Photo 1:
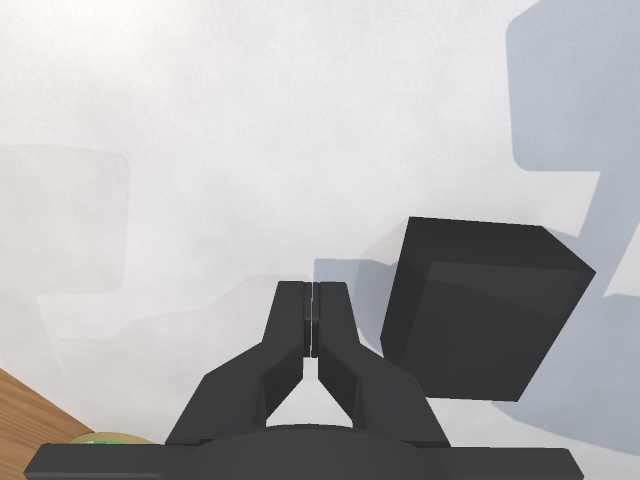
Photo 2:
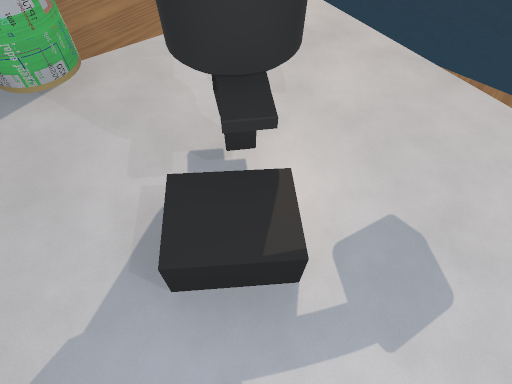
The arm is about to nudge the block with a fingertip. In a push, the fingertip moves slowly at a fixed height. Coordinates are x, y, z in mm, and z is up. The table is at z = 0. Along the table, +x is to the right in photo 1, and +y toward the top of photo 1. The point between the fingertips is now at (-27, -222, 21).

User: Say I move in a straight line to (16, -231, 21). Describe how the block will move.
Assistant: It slides along with almost no turn.
